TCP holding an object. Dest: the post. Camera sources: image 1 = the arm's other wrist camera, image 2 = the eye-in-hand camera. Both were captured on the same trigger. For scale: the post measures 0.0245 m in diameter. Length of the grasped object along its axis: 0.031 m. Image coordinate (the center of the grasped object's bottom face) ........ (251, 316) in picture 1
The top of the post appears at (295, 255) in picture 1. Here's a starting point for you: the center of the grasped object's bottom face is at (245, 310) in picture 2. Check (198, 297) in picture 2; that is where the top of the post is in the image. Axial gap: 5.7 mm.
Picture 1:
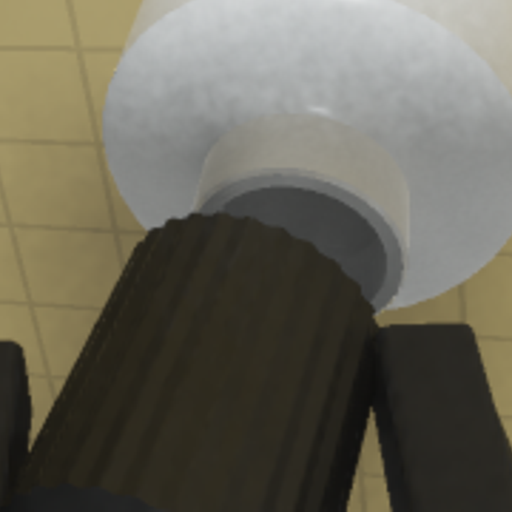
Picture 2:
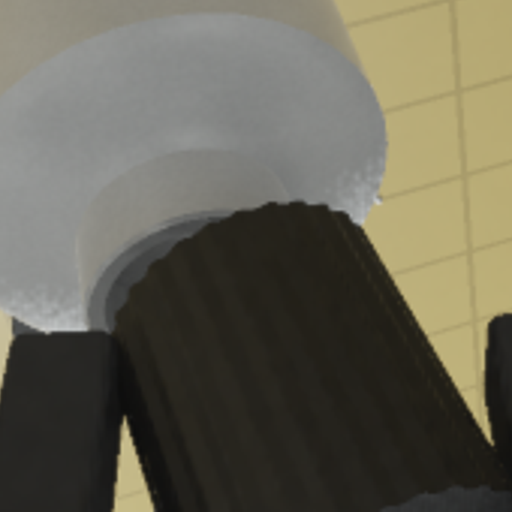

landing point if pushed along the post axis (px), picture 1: (258, 274)
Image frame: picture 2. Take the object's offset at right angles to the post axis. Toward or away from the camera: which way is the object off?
Toward the camera
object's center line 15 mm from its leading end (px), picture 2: (303, 439)
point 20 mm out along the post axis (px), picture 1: (271, 418)
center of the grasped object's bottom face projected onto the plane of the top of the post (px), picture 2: (234, 265)
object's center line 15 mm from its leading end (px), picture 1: (205, 438)
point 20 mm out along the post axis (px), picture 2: (236, 475)
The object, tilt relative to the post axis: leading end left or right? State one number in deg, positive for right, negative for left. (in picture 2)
-9
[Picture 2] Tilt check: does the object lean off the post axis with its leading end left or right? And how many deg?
9° left
